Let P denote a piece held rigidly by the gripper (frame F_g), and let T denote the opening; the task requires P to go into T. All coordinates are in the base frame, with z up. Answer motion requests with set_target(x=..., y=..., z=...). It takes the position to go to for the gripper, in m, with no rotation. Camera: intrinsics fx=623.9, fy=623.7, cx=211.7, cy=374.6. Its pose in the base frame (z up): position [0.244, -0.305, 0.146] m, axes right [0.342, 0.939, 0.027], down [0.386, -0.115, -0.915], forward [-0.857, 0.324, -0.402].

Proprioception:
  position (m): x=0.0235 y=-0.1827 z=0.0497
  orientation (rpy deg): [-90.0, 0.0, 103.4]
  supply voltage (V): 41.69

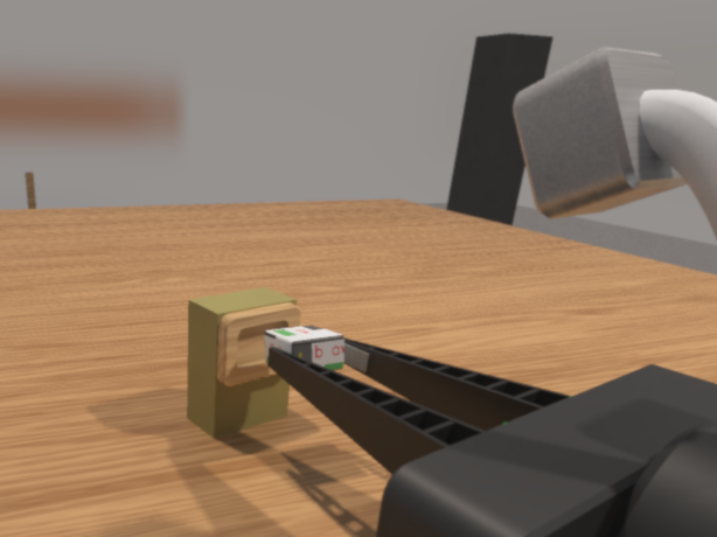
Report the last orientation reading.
[-90.0, 0.0, 103.4]

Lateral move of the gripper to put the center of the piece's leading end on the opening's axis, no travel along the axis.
set_target(x=0.0249, y=-0.1887, z=0.0472)

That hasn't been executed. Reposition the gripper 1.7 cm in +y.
set_target(x=0.0235, y=-0.1657, z=0.0497)
